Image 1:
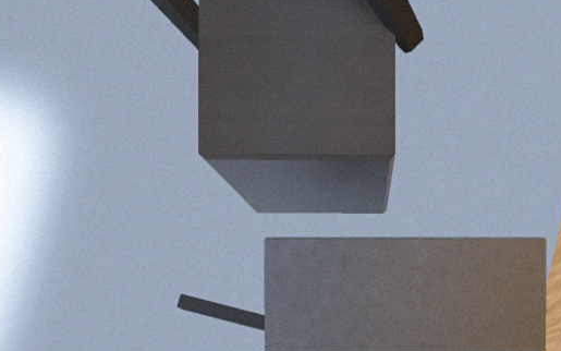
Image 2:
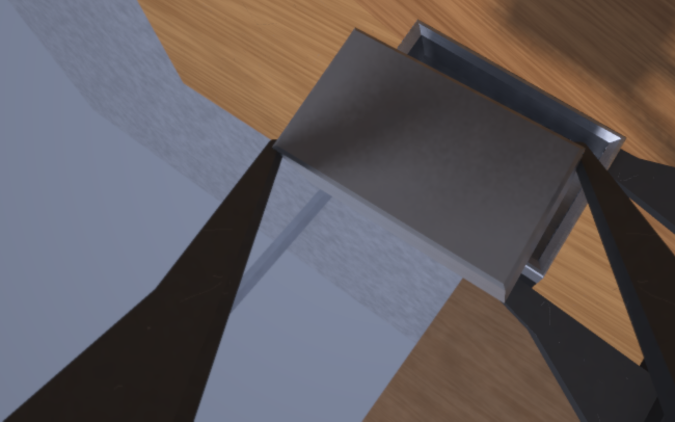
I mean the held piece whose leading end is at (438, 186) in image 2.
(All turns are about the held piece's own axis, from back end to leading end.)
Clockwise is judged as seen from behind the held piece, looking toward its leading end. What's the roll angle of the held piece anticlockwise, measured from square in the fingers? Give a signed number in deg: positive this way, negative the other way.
-31

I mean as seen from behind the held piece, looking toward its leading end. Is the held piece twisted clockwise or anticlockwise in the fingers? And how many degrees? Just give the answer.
clockwise, 31°

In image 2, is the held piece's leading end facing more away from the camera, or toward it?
away
